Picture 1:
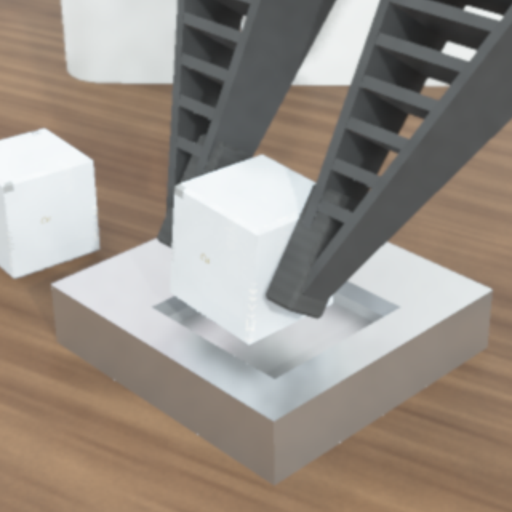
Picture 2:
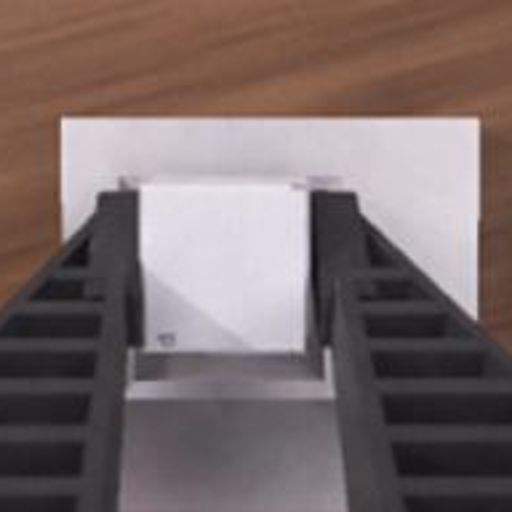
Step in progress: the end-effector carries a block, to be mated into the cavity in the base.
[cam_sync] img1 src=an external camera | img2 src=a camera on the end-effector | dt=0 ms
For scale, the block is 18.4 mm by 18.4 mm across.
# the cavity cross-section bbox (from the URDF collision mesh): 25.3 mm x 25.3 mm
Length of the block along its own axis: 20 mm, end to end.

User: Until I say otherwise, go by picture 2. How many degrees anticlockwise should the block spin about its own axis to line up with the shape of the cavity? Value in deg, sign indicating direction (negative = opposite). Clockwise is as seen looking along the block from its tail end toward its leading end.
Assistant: 0.0

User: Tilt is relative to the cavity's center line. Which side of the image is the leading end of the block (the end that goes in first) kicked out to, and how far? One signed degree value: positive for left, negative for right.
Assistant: -4.4°

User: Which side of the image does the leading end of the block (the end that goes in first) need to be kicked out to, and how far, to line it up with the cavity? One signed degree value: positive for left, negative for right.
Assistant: 4.4°

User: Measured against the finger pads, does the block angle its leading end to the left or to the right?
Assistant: Right

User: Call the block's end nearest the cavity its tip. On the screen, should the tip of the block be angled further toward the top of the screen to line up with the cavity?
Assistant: No

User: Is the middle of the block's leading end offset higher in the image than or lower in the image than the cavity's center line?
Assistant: Higher

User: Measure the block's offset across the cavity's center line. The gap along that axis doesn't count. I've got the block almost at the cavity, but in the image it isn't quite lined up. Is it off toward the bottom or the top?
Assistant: top

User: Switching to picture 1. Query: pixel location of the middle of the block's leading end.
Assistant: (251, 301)

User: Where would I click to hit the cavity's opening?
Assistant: (276, 307)

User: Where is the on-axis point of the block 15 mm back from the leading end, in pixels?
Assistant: (258, 219)

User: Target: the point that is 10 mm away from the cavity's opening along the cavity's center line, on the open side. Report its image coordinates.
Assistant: (276, 253)

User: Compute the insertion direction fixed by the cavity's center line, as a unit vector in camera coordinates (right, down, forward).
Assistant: [-0.01, 0.89, 0.47]

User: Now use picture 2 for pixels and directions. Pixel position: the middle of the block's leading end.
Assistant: (232, 247)

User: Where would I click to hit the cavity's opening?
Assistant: (230, 287)

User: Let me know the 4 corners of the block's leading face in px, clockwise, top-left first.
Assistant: (164, 179), (301, 179), (300, 315), (165, 314)

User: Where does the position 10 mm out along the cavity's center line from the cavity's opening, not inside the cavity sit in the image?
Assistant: (232, 296)

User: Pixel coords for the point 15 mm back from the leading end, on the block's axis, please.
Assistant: (226, 263)

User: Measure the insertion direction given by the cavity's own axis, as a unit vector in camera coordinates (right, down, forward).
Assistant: [0.00, -0.05, 1.00]

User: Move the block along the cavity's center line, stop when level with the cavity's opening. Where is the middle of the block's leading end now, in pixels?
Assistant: (231, 245)

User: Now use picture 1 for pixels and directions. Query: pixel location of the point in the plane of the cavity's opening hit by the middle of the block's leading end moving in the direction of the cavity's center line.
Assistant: (251, 319)
